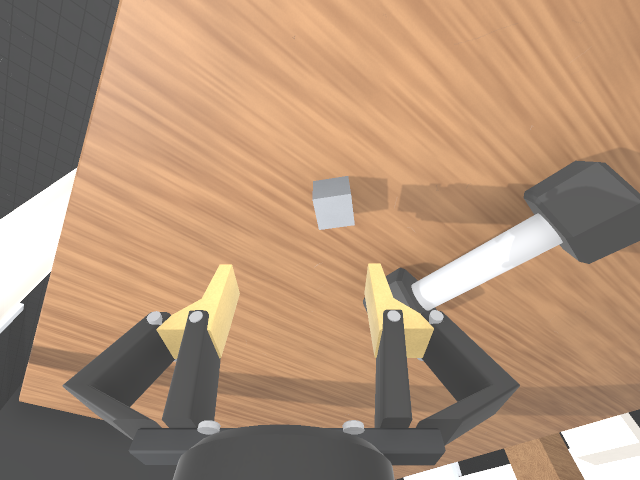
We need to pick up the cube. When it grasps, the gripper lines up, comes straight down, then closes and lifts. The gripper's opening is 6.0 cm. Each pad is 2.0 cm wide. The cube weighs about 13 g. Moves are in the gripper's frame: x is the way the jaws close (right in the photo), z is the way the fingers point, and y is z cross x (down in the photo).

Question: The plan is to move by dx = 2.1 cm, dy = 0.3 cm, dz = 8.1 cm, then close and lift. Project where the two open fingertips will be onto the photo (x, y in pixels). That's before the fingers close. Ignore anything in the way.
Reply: [294, 195] and [382, 195]

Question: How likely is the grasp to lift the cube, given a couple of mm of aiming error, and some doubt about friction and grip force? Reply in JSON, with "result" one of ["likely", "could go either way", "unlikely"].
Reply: {"result": "likely"}

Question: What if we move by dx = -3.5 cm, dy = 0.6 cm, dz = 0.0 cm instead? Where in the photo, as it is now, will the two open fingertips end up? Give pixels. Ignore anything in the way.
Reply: [165, 288] and [291, 288]

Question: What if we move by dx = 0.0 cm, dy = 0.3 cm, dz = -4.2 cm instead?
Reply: [211, 370] and [379, 370]

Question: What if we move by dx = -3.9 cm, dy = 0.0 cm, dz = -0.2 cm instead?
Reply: [151, 282] and [282, 282]

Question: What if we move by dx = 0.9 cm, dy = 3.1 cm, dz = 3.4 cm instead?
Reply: [272, 273] and [370, 273]
